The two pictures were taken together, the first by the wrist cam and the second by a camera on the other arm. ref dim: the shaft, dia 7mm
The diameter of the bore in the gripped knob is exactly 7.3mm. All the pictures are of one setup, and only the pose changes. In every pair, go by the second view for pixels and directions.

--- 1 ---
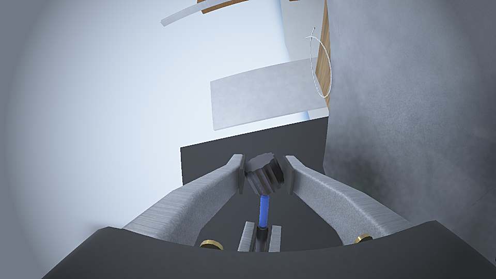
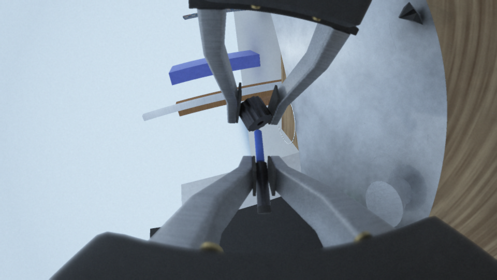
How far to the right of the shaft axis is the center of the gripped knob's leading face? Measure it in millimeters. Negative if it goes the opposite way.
3.1
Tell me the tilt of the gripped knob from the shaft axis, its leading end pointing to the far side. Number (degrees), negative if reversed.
13
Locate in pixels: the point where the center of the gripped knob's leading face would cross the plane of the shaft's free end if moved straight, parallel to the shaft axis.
(261, 131)

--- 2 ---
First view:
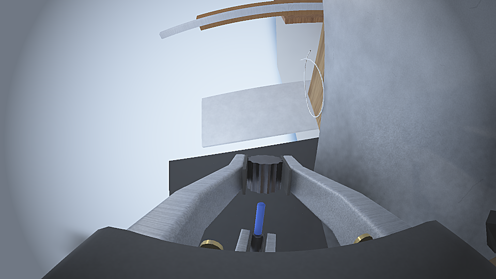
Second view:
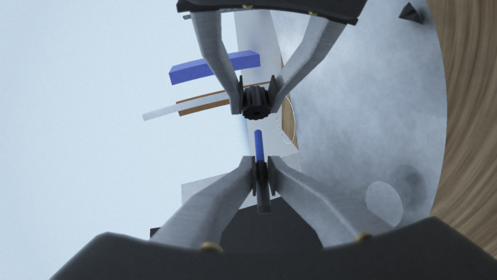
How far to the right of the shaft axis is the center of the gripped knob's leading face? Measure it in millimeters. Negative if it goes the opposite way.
0.7
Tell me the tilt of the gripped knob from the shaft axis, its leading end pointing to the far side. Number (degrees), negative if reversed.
7
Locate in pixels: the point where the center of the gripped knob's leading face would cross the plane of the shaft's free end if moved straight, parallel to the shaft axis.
(258, 127)

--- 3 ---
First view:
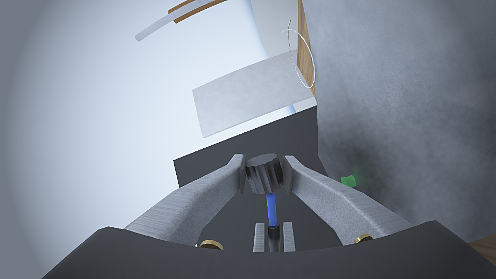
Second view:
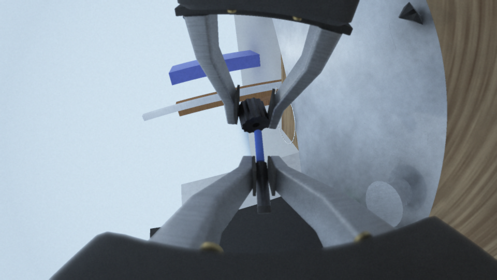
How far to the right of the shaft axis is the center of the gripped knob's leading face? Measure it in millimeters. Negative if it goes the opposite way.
-1.2
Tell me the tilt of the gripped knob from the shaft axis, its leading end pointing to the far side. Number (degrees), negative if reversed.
2
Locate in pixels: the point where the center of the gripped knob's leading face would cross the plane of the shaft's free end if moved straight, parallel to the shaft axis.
(256, 131)
